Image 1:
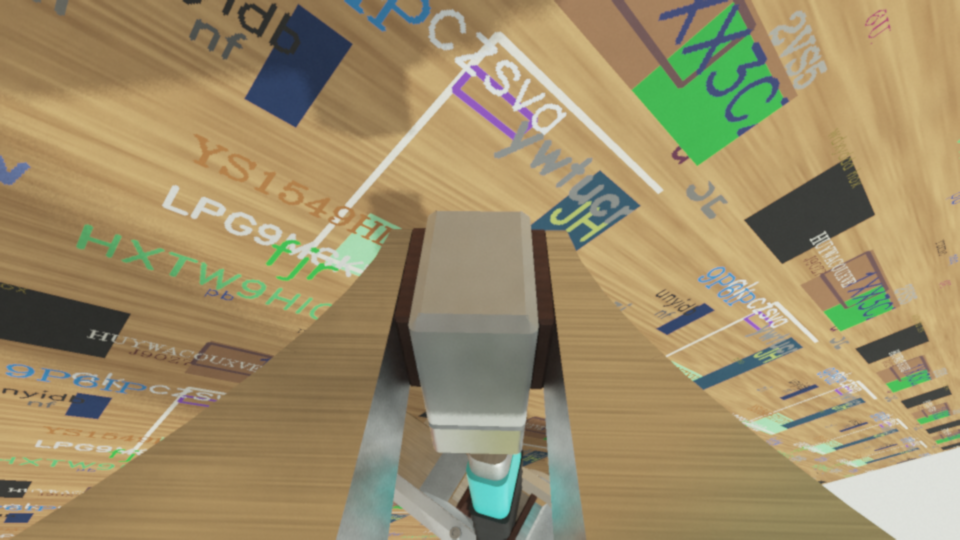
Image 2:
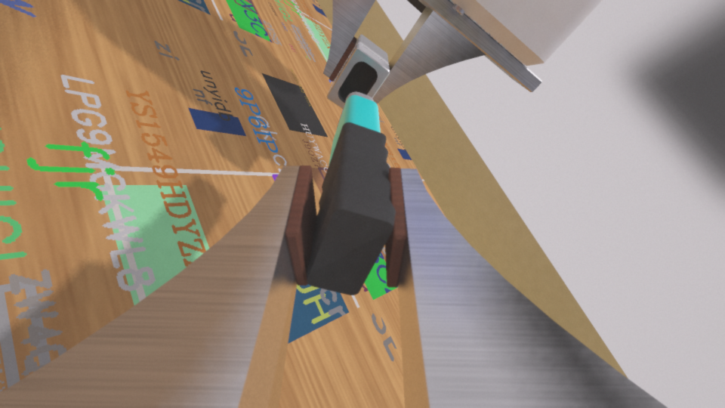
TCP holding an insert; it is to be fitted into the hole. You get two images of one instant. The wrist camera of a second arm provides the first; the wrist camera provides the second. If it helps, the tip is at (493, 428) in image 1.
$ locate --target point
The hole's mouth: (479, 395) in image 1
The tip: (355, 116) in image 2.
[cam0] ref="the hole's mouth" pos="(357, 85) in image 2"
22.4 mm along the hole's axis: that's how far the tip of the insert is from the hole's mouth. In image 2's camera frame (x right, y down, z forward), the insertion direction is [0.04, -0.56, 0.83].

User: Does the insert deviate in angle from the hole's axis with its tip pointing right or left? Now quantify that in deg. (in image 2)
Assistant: left, 2°
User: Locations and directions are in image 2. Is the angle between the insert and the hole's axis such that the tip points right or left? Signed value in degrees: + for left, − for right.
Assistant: 2
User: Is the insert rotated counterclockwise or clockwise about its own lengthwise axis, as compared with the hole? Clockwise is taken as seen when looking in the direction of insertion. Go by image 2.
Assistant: counterclockwise
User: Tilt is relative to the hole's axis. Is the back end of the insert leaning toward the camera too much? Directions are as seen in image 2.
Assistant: No
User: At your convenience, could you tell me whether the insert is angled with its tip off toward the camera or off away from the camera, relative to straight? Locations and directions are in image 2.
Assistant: Toward
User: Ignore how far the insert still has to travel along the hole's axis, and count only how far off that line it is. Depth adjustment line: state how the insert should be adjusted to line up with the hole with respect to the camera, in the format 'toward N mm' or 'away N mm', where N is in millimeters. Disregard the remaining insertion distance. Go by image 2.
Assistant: toward 4.6 mm
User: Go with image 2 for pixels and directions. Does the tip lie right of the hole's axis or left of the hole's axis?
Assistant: right
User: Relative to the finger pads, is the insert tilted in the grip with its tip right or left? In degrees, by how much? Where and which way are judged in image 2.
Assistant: 0°
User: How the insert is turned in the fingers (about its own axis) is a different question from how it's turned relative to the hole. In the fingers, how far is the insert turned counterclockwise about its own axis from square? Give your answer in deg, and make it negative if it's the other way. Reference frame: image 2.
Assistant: -19
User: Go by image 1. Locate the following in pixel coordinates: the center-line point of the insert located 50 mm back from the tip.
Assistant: (498, 498)
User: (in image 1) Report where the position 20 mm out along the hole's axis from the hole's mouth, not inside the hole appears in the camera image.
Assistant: (480, 439)
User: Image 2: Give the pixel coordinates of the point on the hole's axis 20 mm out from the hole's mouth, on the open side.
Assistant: (354, 100)
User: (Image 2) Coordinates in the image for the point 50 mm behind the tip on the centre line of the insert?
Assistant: (350, 201)
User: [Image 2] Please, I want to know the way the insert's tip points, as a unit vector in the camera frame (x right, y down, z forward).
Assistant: [0.00, -0.59, 0.81]
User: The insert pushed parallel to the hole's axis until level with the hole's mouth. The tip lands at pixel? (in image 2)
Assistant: (358, 97)
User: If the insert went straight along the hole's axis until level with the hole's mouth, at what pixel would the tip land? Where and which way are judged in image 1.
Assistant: (494, 378)
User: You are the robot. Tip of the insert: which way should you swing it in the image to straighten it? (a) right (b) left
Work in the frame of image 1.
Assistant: a
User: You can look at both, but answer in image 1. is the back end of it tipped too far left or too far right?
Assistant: right
